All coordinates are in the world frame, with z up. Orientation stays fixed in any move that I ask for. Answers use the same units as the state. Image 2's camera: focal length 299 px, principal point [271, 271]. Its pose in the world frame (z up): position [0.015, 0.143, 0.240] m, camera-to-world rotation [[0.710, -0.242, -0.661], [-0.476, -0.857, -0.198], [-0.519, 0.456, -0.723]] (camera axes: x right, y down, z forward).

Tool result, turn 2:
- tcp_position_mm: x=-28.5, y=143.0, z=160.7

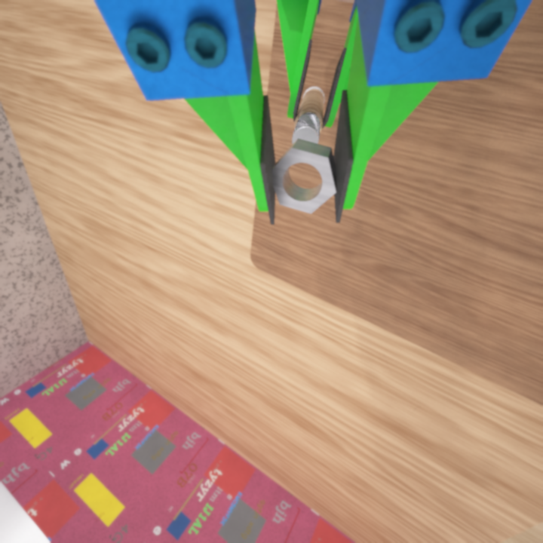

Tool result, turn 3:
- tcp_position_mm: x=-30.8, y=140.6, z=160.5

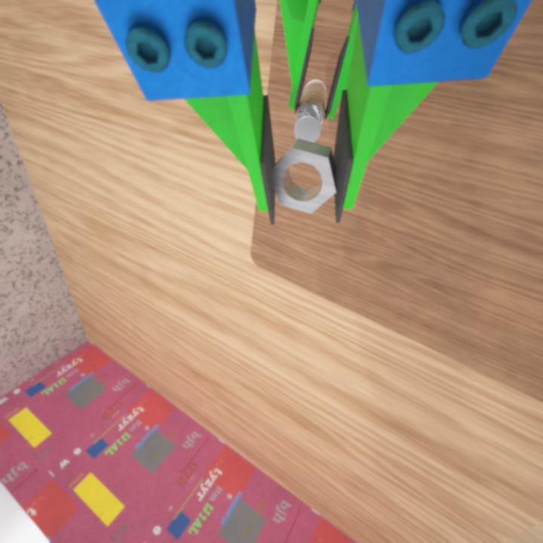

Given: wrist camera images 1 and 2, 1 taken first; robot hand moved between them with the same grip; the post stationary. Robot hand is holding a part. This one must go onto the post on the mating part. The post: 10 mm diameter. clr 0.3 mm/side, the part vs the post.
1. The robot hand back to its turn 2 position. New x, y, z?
x=-28.5, y=143.0, z=160.7

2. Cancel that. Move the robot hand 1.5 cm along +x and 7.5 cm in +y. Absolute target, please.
x=-15.8, y=215.6, z=160.5
